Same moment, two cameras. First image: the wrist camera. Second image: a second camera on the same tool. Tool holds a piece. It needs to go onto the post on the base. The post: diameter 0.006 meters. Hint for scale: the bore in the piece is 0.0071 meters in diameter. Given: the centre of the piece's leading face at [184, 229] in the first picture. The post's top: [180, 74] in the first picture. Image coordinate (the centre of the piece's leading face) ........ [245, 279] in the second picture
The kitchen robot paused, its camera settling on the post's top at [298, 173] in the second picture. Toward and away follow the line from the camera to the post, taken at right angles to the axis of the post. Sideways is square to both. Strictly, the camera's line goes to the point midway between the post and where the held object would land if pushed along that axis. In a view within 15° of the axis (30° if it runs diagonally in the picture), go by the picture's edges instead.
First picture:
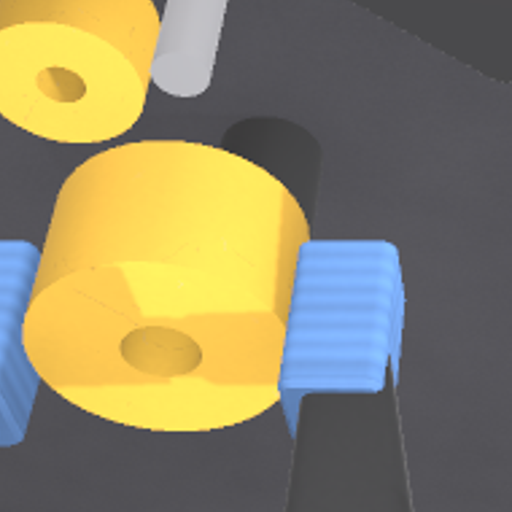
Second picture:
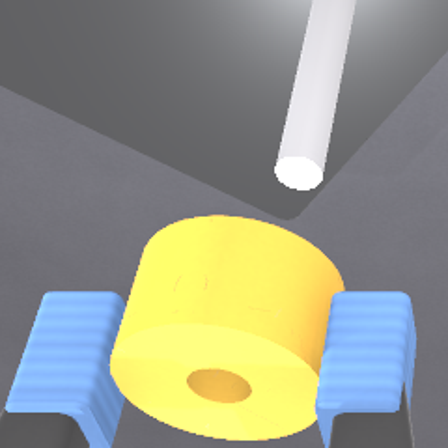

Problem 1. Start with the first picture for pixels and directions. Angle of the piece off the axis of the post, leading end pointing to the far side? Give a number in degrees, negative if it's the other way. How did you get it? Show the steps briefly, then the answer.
Leading end at [184, 229]
10 mm back along its center line: [169, 308]
If it were straight, that would be at [167, 311]
The difference has a component of 2.6 px to the near side
At about 6.72 px/mm, that's 2.6 / 6.72 = 0.4 mm
Its back end leans asin(0.4 / 10) = 2° that way, so its leading end points to the far side
Final answer: 2
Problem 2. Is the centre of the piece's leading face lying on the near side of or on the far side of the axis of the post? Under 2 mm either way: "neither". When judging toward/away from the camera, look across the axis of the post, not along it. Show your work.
The first picture: leading end at [184, 229], post at [180, 74]
The second picture: leading end at [245, 279], post at [298, 173]
Let g be the gap along the axis, d the offset away from the first picture's camera, and s the offset to the right in the first picture
s ≈ 3.6 mm
In the first picture it looks 14.2 mm out along the axis: 0.69 g + 0.72 d - 0.01 s = 14.2
In the second picture it looks 13.7 mm out along the axis: 0.73 g - 0.69 d - 0.03 s = 13.7
Solving: g = 19.7 mm, d = 0.9 mm
Final answer: neither
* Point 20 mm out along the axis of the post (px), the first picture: [146, 218]
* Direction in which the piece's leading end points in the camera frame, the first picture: [-0.04, -0.75, 0.66]
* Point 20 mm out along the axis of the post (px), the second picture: [274, 292]
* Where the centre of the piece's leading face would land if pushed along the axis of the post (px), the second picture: [271, 162]
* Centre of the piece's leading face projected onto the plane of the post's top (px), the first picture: [214, 88]
